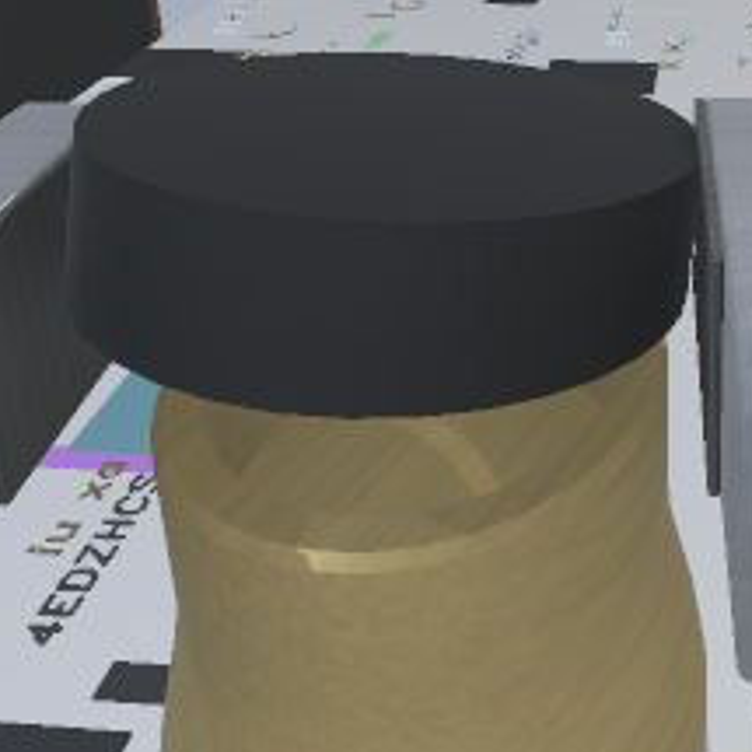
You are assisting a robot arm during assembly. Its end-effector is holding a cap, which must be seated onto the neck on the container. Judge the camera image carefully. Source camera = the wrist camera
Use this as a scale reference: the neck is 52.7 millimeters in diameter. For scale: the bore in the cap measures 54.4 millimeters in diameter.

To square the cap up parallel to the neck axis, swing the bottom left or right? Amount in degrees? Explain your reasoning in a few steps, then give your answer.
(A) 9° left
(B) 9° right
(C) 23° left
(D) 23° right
Bottom at (398, 260)
10 mm back along its center line: (406, 162)
If it were straight, that would be at (391, 170)
The difference has a component of 16.6 px right
At about 10.64 px/mm, that's 16.6 / 10.64 = 1.6 mm
Its top leans asin(1.6 / 10) = 9° that way, so its bottom points left
So: B

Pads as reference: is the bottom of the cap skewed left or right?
Left

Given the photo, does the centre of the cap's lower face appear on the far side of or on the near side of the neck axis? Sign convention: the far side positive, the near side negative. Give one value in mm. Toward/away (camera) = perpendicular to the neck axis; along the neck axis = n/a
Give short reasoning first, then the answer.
Bottom at (398, 260), neck at (421, 350)
Gap along the axis ≈ 13.6 mm
Pushed straight on, it lands at (408, 375)
Its miss has a component of 22.3 px to the near side
Scale that way ≈ 6.25 px/mm
Offset = 22.3 / 6.25 = 3.6 mm
So: -3.6

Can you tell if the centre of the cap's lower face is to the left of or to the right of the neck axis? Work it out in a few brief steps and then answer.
Bottom at (398, 260), neck at (421, 350)
Gap along the axis ≈ 13.6 mm
Pushed straight on, it lands at (408, 375)
Its miss has a component of 15.4 px left
Scale that way ≈ 9.94 px/mm
Offset = 15.4 / 9.94 = 1.5 mm
So: Left

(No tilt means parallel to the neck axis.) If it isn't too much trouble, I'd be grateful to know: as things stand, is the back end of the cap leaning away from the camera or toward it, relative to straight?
Away
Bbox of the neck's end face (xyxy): [160, 220, 657, 551]
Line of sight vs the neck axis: 53°
